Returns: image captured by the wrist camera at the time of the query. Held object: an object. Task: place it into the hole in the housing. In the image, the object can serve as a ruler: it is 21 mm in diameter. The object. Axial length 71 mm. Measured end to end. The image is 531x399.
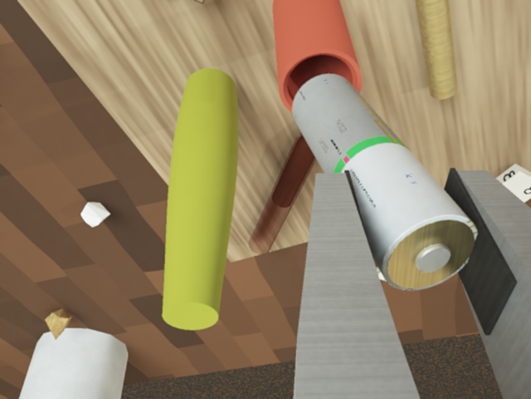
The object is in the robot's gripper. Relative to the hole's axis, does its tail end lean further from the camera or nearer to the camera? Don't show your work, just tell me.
Nearer
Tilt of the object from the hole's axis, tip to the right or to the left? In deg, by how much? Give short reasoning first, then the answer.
Tip at (323,104)
50 mm back along its center line: (389,197)
If it were straight, that would be at (345,225)
The difference has a component of 47.8 px to the right
At about 4.22 px/mm, that's 47.8 / 4.22 = 11.3 mm
Its tail end leans asin(11.3 / 50) = 13° that way, so its tip points to the left
Answer: 13 degrees left
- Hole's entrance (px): (320,86)
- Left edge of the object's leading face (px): (292,115)
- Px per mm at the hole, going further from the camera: 2.5
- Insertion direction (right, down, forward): [-0.02, -0.73, 0.69]
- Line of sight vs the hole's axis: 35 degrees
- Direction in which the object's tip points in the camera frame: [-0.21, -0.59, 0.78]
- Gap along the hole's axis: 10.1 mm
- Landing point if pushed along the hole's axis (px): (320,86)
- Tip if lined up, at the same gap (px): (323,104)
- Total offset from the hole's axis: 0.0 mm
